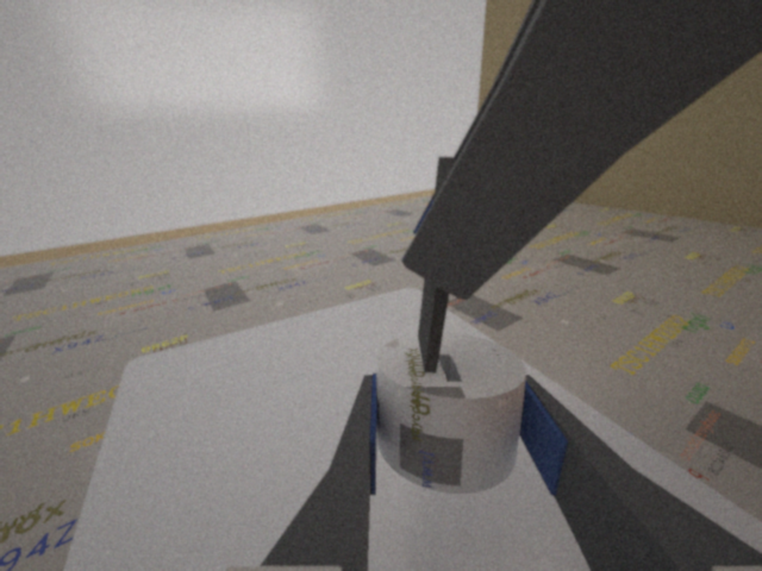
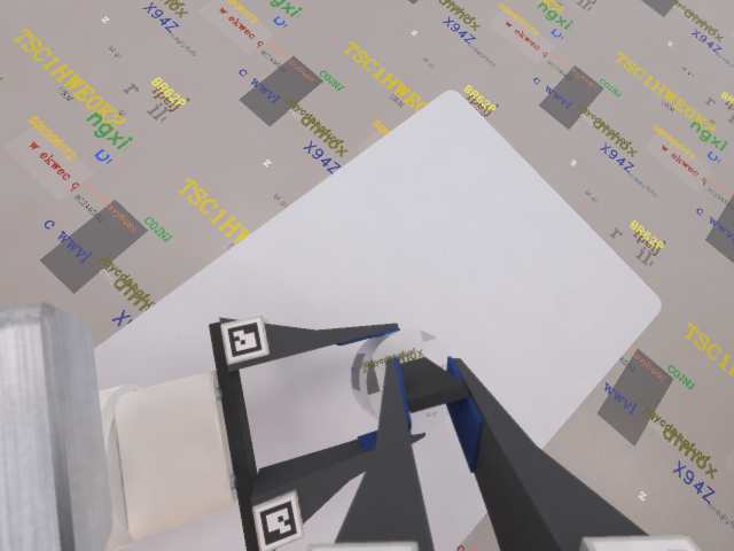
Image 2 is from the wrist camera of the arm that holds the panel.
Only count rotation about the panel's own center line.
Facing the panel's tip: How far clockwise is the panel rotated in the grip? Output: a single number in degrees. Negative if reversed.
14
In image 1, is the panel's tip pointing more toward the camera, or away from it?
Away
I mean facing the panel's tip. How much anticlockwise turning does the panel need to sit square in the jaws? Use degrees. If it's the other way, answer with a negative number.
14
